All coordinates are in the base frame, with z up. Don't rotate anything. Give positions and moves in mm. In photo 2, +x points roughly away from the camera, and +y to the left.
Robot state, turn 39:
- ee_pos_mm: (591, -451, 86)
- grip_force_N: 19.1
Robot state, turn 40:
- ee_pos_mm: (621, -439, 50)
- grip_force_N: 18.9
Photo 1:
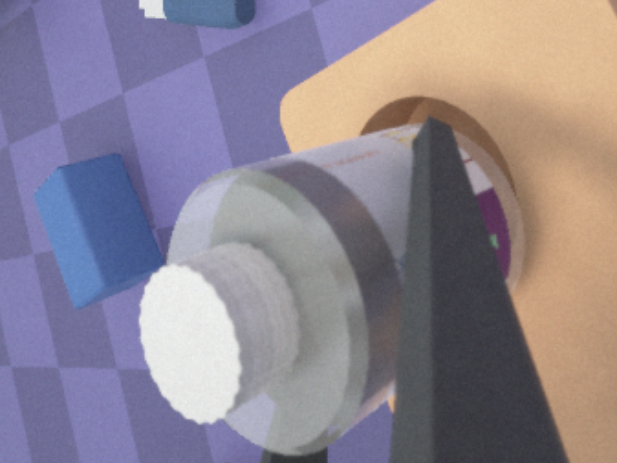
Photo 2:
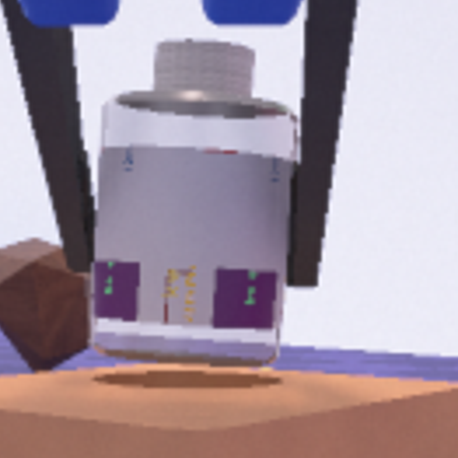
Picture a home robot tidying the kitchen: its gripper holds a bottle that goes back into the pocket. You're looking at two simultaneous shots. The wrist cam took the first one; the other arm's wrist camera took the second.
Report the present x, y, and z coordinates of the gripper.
(621, -439, 50)

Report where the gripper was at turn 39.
(591, -451, 86)
